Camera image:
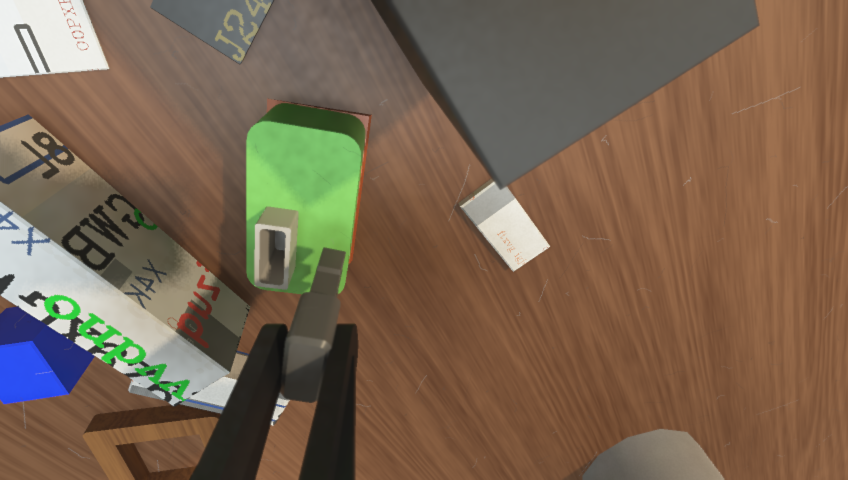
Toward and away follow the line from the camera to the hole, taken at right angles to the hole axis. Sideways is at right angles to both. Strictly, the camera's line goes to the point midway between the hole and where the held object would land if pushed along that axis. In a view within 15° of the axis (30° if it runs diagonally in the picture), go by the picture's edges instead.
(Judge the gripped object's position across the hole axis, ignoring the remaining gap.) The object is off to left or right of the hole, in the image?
Right

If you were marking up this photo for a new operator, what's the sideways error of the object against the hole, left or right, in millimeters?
Right, 16 mm

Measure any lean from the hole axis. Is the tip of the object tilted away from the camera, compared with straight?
No

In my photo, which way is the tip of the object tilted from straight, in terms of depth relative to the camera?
Toward the camera

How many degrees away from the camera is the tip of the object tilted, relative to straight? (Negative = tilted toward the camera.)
-8°

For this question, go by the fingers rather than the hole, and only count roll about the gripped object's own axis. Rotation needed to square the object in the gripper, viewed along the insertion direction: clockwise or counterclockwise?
Counterclockwise

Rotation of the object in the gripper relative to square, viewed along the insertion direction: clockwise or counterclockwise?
Clockwise

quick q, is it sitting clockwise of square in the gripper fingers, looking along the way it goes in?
yes

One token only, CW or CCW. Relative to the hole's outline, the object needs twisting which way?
CCW

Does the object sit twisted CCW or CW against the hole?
It sits twisted 3° CW.

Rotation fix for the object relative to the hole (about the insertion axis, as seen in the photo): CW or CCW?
CCW
